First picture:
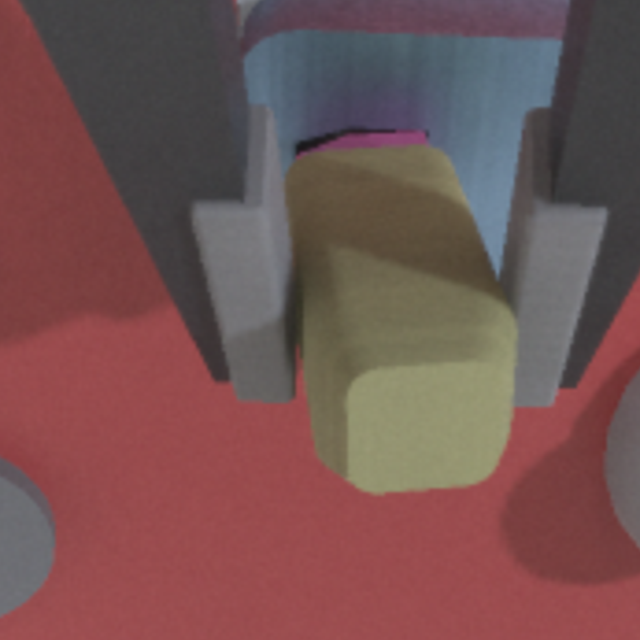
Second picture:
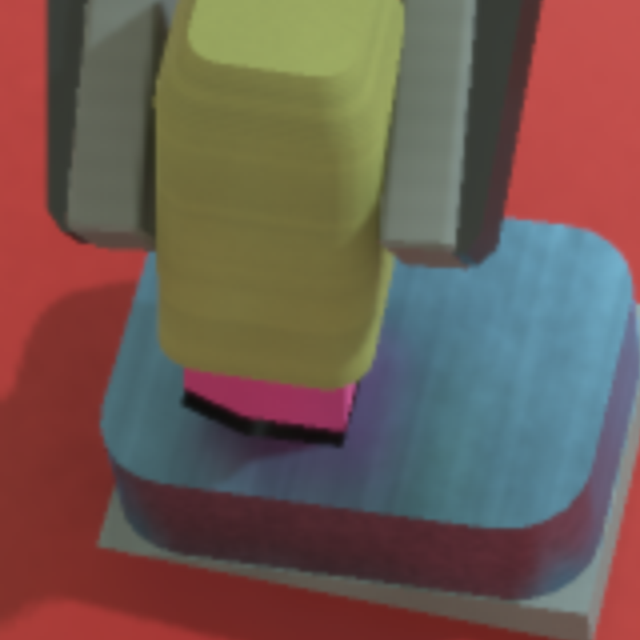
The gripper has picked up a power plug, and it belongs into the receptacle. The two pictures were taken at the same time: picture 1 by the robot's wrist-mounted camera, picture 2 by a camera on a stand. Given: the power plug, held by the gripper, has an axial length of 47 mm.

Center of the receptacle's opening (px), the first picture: (358, 183)
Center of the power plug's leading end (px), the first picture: (359, 189)
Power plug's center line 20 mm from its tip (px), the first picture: (383, 276)
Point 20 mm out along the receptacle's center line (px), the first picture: (360, 282)
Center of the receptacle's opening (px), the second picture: (277, 368)
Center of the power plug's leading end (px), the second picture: (276, 357)
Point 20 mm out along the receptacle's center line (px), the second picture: (249, 237)
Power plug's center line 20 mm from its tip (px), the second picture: (278, 214)
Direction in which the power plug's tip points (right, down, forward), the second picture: [-0.02, 0.63, 0.78]
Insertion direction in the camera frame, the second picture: [0.11, 0.57, 0.81]
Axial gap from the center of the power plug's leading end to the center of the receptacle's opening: 1.5 mm
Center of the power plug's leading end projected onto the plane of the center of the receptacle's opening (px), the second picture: (278, 367)
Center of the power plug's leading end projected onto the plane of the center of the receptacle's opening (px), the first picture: (359, 182)
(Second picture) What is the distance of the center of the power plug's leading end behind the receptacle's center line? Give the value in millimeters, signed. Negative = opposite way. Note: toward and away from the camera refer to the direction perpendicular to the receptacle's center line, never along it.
0.1
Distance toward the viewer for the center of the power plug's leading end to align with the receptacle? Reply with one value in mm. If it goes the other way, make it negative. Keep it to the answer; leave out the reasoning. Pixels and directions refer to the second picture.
0.1
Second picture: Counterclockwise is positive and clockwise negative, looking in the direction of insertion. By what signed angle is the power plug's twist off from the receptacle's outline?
+3°
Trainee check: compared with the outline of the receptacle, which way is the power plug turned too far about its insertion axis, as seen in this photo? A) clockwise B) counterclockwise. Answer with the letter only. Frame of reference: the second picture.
B
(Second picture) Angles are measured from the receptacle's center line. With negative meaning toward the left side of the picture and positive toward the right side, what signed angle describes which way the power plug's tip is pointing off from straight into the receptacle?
-8°
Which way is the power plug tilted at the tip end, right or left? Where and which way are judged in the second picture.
Left
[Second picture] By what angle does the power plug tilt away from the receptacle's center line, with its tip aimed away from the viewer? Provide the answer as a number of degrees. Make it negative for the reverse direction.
-2
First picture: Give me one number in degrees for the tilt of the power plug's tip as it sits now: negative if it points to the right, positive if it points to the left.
+7°
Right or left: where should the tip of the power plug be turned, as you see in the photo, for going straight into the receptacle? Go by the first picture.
right
